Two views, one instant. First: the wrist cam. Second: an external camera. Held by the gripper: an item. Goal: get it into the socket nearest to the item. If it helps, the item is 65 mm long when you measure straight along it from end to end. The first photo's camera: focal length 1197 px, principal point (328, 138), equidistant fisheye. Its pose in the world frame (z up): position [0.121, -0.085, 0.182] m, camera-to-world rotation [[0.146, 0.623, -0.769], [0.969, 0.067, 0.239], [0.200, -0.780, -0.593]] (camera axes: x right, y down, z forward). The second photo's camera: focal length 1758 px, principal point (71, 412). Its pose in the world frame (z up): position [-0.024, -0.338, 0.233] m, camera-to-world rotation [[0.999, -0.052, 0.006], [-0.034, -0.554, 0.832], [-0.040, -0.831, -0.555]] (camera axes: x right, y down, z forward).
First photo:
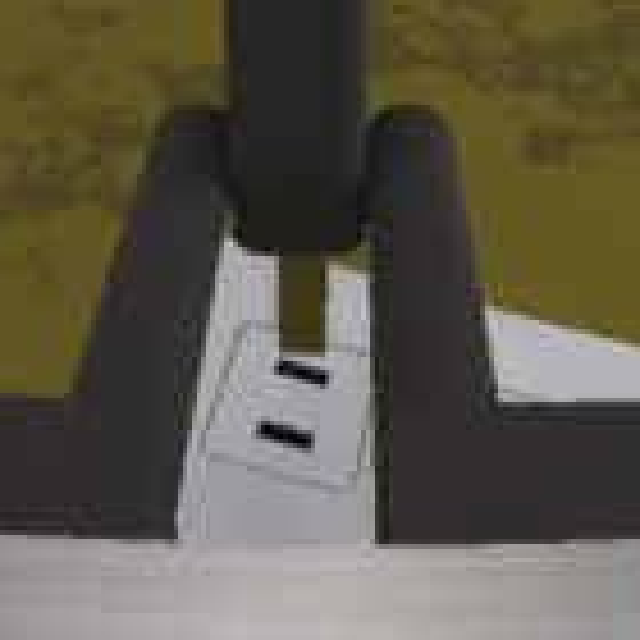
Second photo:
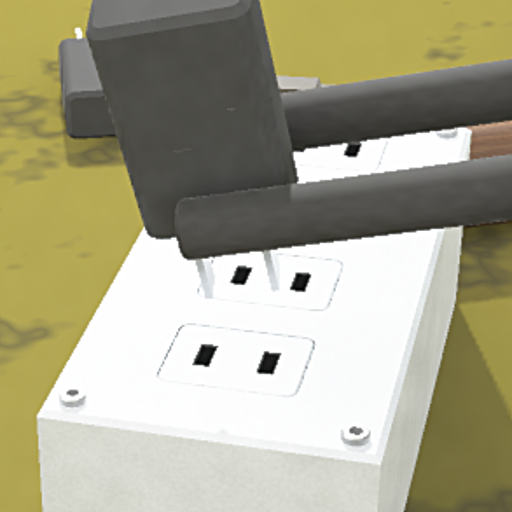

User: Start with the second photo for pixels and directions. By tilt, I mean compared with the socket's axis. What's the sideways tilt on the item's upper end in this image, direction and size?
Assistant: Left, 12°
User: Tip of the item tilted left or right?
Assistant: Right
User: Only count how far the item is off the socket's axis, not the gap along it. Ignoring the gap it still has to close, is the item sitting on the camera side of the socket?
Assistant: Yes
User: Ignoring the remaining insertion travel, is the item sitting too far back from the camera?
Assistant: No.
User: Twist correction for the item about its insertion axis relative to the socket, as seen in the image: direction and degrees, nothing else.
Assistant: clockwise 8°
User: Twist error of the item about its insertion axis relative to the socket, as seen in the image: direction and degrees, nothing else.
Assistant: counterclockwise 8°
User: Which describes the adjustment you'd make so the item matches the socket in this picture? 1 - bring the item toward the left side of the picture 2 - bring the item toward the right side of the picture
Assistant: 1
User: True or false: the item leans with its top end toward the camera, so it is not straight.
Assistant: True
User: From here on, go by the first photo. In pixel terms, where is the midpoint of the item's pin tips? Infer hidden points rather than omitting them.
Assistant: (304, 326)
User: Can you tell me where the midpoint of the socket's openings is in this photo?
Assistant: (294, 403)
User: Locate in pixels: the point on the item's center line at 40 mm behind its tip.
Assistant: (300, 50)
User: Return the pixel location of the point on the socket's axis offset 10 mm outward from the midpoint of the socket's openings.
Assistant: (306, 358)
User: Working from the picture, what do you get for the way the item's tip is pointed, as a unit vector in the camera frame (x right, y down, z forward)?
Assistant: [0.00, 0.90, 0.43]
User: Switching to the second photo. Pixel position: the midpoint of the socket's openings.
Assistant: (236, 359)
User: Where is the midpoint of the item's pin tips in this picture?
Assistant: (243, 285)
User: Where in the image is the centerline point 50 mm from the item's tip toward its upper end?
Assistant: (186, 68)
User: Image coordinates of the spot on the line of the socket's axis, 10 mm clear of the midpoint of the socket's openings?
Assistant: (237, 315)
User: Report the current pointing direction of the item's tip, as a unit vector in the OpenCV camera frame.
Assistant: [0.26, 0.69, 0.67]
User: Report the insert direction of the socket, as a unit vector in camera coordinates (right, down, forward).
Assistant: [0.04, 0.83, 0.56]
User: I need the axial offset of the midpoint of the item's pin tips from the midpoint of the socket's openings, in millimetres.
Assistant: 18 mm
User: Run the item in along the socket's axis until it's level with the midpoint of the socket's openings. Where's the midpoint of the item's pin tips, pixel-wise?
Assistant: (242, 364)
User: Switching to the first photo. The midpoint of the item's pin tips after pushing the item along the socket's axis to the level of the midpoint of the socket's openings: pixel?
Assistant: (281, 407)
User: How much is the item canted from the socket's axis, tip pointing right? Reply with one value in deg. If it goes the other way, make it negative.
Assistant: 13
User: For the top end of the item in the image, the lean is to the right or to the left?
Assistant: left
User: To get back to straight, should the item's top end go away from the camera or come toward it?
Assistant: Toward
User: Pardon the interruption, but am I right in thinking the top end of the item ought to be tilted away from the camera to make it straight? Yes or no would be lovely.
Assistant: No
